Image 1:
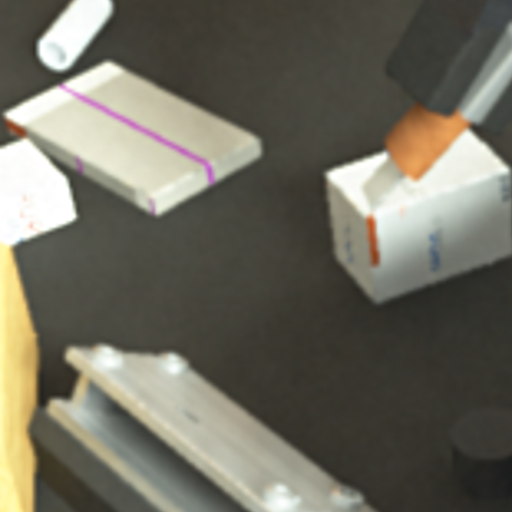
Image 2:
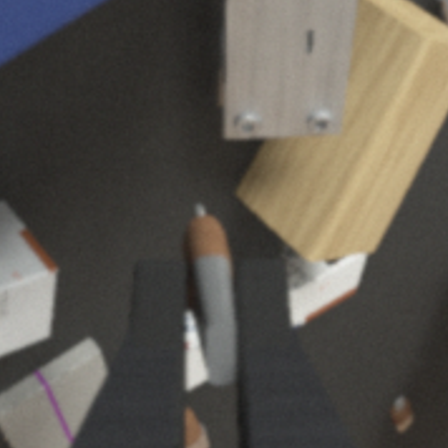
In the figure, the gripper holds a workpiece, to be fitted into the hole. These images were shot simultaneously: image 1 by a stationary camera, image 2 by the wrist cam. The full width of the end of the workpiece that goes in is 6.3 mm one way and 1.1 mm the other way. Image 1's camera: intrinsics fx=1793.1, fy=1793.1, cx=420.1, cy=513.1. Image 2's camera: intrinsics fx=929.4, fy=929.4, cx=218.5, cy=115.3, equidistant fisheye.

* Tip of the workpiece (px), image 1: [367, 199]
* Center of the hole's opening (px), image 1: [187, 414]
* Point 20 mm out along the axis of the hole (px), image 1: [222, 321]
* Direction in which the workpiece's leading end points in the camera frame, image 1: [-0.61, 0.56, 0.56]
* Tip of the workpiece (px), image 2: [199, 220]
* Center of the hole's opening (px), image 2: [309, 41]
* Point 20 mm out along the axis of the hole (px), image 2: [322, 103]
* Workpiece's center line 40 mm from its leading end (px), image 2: [217, 332]
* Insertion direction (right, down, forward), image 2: [-0.05, -0.68, 0.73]
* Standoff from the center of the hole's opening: 48.8 mm
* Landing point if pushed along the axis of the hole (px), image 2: [190, 48]
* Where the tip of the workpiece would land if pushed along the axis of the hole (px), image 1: [280, 419]
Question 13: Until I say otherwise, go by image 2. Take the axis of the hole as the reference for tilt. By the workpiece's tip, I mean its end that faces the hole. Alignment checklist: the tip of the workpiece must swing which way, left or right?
right
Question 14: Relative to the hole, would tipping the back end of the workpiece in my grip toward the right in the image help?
No
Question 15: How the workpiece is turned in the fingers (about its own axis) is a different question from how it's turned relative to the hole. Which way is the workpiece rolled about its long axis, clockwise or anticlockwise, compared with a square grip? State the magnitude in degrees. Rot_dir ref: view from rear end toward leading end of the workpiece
Anticlockwise, 1°
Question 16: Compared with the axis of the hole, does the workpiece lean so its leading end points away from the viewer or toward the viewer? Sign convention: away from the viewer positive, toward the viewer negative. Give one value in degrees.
26
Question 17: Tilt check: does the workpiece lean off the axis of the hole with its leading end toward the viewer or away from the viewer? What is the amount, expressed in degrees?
Away, 26°
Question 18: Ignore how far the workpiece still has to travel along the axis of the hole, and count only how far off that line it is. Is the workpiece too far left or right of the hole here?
left
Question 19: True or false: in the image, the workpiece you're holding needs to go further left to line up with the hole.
False
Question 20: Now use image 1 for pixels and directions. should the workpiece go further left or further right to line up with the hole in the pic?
further left
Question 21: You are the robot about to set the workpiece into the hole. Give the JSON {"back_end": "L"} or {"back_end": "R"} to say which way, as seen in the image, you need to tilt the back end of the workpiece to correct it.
{"back_end": "L"}
